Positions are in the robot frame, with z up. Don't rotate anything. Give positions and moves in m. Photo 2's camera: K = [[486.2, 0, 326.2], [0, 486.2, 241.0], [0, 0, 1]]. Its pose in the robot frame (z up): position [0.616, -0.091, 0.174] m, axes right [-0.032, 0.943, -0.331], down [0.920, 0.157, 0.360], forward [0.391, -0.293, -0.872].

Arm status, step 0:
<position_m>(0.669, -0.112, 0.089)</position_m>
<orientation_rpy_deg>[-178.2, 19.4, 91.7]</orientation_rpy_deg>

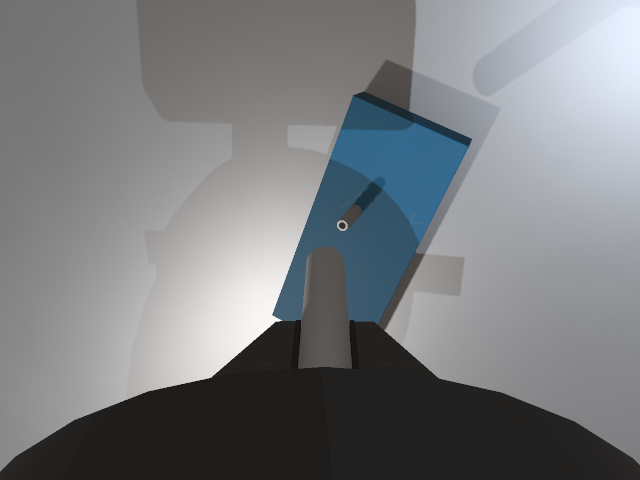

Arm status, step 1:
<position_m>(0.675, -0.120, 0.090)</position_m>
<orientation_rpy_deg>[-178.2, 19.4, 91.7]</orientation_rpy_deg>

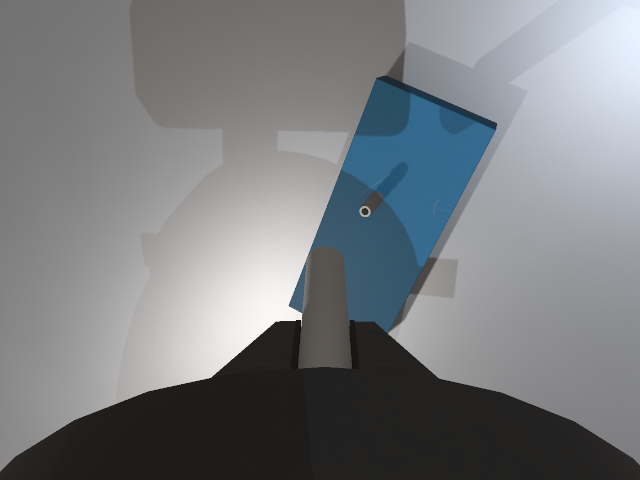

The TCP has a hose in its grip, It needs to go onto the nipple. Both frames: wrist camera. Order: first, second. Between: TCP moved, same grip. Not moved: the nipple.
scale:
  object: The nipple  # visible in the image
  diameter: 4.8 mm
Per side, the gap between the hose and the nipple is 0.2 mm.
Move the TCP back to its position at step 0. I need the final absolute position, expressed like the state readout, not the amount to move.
(0.669, -0.112, 0.089)
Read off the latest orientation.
[-178.2, 19.4, 91.7]
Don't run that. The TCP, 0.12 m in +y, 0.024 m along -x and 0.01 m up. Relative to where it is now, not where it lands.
(-0.024, 0.120, 0.010)
